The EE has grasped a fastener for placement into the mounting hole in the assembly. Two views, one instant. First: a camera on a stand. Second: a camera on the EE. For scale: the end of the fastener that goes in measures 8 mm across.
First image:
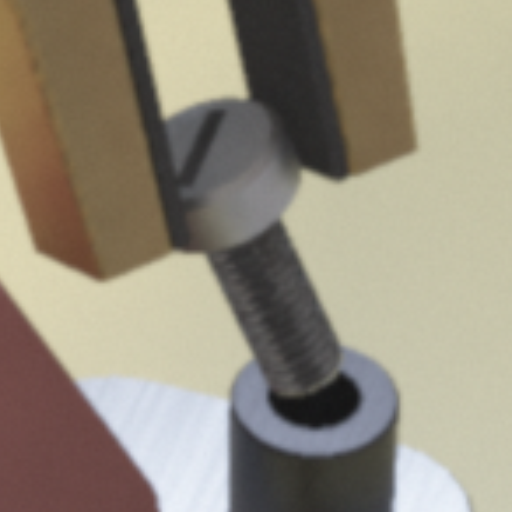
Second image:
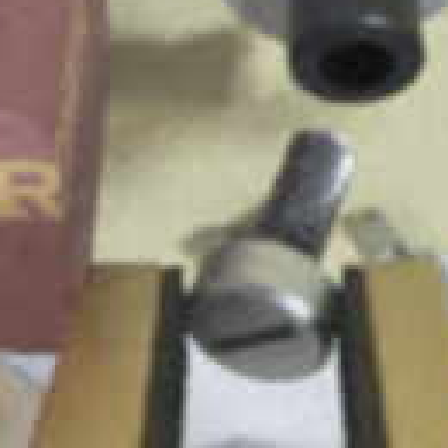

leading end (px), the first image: (305, 367)
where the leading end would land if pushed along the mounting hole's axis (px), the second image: (319, 88)
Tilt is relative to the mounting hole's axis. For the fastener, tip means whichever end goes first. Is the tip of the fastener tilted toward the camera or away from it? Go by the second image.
away
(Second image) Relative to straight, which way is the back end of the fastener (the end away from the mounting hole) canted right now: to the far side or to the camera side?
Camera side
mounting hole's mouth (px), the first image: (314, 396)
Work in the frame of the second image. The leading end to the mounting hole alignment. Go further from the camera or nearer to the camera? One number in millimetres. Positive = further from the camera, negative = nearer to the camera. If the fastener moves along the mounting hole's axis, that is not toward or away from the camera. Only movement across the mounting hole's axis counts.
-3.8
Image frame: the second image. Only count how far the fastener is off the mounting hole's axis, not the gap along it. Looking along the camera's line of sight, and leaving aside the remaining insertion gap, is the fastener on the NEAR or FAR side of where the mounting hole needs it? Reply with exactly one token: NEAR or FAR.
FAR
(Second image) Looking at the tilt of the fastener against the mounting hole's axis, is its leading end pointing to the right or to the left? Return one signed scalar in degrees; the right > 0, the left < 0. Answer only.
15
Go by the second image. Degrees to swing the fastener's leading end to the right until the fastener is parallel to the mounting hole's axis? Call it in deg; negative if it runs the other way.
-15
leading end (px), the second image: (321, 153)
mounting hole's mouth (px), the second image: (356, 66)
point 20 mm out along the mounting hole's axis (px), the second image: (366, 215)
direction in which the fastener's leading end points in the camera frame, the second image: [0.27, -0.66, 0.70]
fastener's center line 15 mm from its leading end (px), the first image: (248, 249)
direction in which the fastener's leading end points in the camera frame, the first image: [0.38, 0.76, 0.52]
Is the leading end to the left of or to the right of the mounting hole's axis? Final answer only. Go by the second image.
left
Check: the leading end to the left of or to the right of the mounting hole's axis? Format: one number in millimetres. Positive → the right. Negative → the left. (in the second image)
-4.6
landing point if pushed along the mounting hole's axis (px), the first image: (302, 439)
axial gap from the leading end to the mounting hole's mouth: 9.2 mm
